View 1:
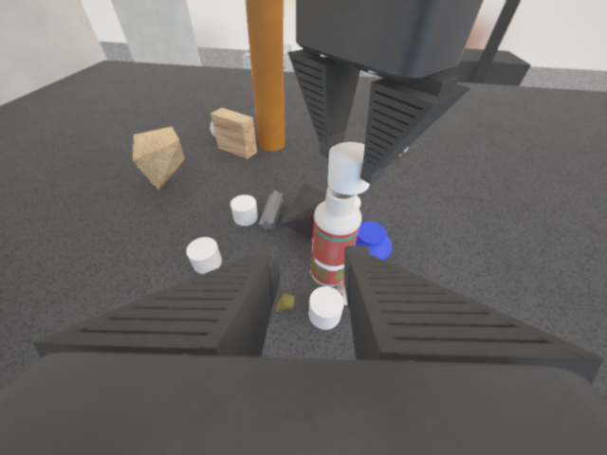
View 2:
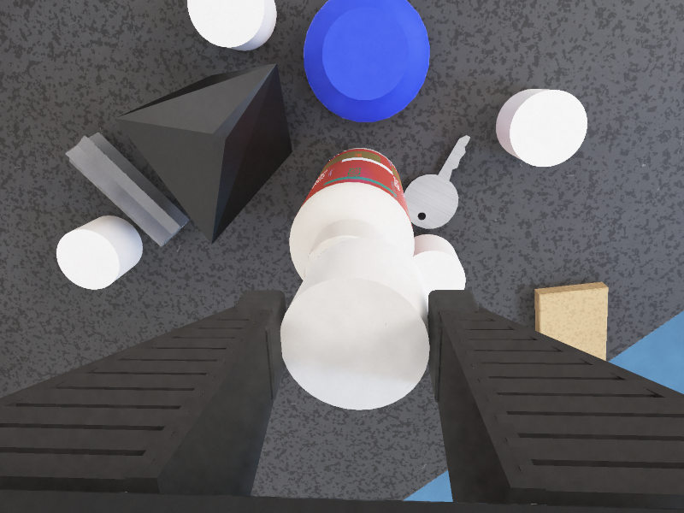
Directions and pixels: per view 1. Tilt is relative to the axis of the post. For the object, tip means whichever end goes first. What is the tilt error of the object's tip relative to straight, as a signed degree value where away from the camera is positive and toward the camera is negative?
-3°
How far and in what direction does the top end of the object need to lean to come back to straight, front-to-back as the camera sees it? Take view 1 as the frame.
3° toward the camera
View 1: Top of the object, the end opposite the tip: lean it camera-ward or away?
Camera-ward
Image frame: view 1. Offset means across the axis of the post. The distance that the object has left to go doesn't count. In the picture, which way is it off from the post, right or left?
right
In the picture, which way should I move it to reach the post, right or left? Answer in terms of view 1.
left
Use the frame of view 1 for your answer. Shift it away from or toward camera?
Away
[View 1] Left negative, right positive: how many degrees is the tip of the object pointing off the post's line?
3°
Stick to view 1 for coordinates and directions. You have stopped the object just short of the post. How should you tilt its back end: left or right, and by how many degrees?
Right, 3°
